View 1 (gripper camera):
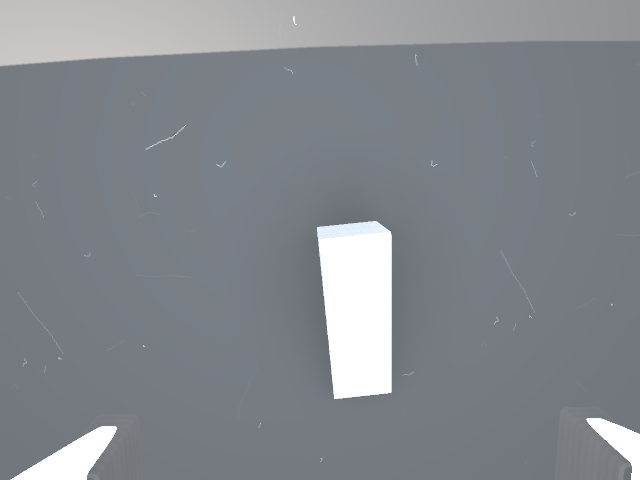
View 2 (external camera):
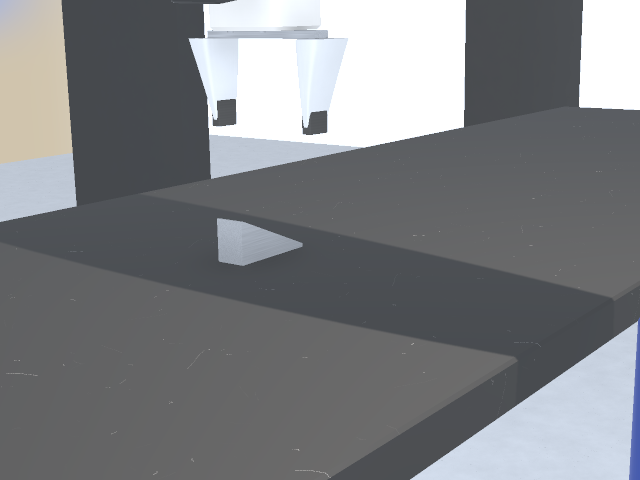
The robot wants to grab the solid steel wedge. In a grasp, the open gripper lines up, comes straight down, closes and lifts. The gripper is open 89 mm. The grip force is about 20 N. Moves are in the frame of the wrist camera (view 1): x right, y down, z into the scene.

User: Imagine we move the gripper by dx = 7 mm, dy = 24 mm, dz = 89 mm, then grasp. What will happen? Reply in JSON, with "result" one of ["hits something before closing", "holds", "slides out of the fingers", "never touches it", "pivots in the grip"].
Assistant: {"result": "never touches it"}

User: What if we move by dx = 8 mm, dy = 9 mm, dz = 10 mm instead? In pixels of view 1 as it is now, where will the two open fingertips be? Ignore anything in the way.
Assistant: [191, 474] and [566, 466]

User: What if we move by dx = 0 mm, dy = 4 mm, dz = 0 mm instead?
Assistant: [142, 475] and [555, 467]

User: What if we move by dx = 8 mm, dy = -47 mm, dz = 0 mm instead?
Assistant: [178, 233] and [591, 231]

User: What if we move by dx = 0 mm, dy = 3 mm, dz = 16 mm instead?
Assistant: [167, 438] and [523, 432]
